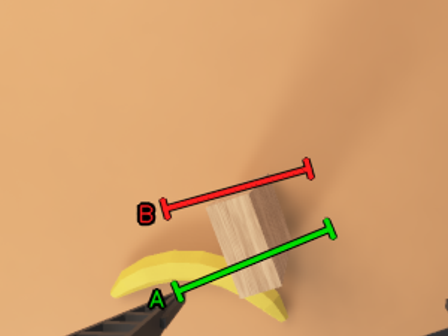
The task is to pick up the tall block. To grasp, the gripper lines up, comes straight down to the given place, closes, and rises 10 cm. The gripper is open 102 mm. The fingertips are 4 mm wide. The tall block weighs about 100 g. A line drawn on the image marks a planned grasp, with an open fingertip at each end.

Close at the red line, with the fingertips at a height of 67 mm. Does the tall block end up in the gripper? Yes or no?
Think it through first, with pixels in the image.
Open fingertips: (165, 208) and (308, 168)
Way in: clear.
The fingers overlap it by 33 mm from their tips.
Width at the pads: 26 mm
Once gripped, the pads press on it about 5° from head-on.
Weight: about 100 g
Center of mass: (256, 227), 31 mm horizontally from the middle of where it's gripped
The pads can hold that.
Answer: Yes
